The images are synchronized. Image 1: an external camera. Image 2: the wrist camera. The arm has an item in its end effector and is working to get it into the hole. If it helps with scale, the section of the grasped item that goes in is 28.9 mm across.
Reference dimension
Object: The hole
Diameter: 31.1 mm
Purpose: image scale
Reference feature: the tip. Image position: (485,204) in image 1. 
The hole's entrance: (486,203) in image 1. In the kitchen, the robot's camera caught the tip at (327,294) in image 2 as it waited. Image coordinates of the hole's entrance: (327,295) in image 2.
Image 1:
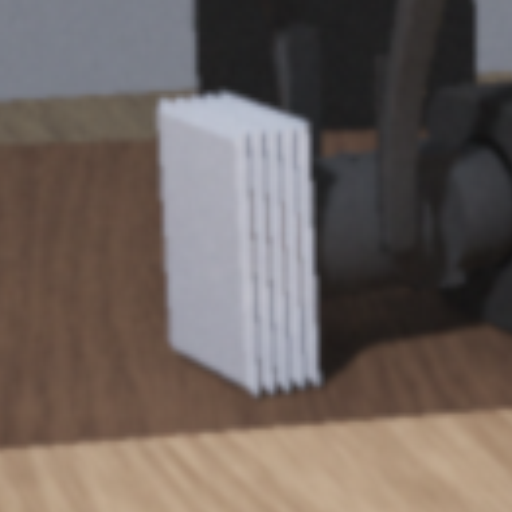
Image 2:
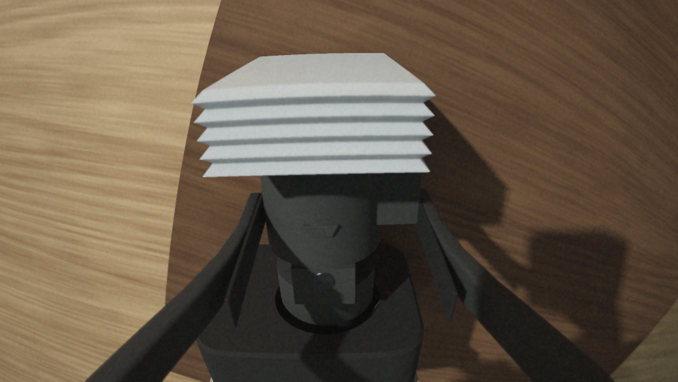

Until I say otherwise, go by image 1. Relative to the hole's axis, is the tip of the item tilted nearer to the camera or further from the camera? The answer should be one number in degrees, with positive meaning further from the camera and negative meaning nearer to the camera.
0
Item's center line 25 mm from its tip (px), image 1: (388,218)
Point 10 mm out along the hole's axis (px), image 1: (448,208)
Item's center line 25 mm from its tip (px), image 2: (324,227)
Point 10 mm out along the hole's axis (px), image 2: (325,270)
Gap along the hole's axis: 0 mm
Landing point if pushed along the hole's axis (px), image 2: (327,294)
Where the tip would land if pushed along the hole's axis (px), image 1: (486,203)
